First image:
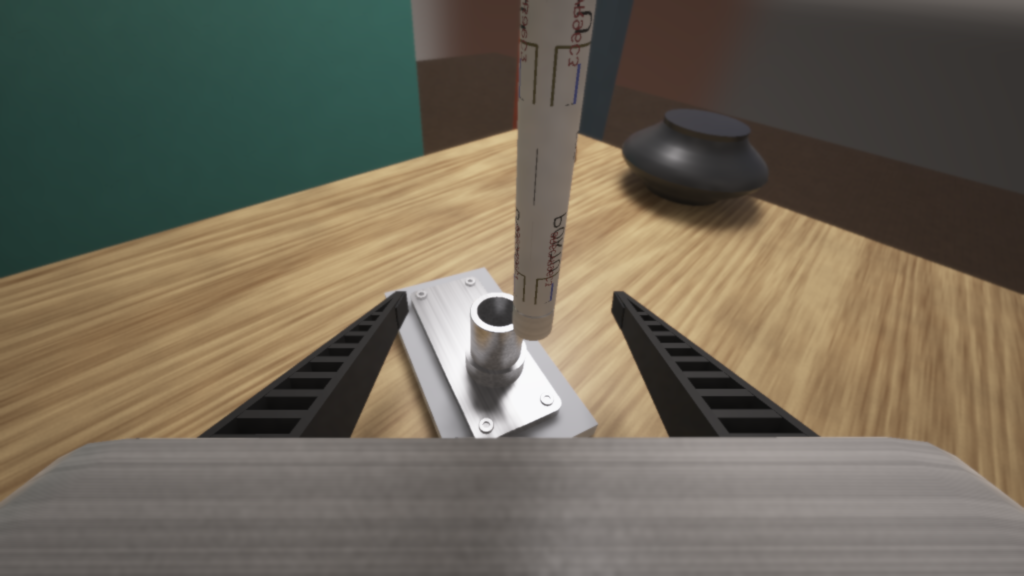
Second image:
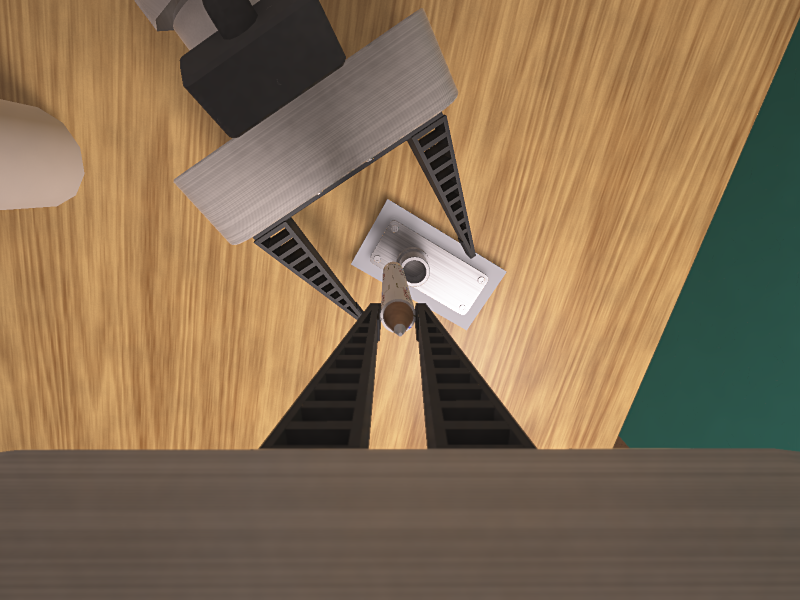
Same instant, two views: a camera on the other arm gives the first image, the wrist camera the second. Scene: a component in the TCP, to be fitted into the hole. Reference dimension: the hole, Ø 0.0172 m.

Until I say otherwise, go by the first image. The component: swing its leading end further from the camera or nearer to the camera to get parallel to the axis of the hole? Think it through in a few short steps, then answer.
Leading end at (532, 327)
50 mm back along its center line: (541, 210)
If it were straight, that would be at (550, 208)
The difference has a component of 3.0 px nearer to the camera
At about 1.73 px/mm, that's 3.0 / 1.73 = 1.7 mm
Its tail end leans asin(1.7 / 50) = 2° that way, so its leading end points further from the camera
Answer: Nearer

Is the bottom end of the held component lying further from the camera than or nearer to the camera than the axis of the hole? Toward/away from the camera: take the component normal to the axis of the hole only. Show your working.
The first image: leading end at (532, 327), hole at (498, 311)
The second image: leading end at (393, 271), hole at (414, 272)
Let g be the gap along the axis, d the offset away from the first image's camera, and s the offset to the right in the first image
s ≈ 13.5 mm
In the first image it looks -5.2 mm out along the axis: 0.71 g + 0.7 d - 0.04 s = -5.2
In the second image it looks -3.1 mm out along the axis: 0.22 g + 0.94 d + 0.26 s = -3.1
Solving: g = 0.5 mm, d = -7.1 mm
Answer: Nearer

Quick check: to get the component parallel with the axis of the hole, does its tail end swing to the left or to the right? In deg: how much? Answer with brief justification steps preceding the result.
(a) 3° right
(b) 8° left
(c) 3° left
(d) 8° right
Leading end at (532, 327)
50 mm back along its center line: (541, 210)
If it were straight, that would be at (550, 208)
The difference has a component of 9.2 px to the left
At about 3.51 px/mm, that's 9.2 / 3.51 = 2.6 mm
Its tail end leans asin(2.6 / 50) = 3° that way, so its leading end points to the right
Answer: a

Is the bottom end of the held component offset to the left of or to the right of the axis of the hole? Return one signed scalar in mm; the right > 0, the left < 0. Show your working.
Leading end at (532, 327), hole at (498, 311)
Gap along the axis ≈ 0.6 mm
Pushed straight in, it lands at (531, 328)
Its miss has a component of 35.2 px to the right
Scale that way ≈ 2.62 px/mm
Offset = 35.2 / 2.62 = 13.4 mm
Answer: +13.4
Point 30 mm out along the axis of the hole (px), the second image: (416, 282)
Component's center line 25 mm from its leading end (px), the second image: (393, 277)
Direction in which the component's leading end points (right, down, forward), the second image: [-0.04, -0.23, 0.97]
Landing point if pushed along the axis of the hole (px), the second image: (393, 271)
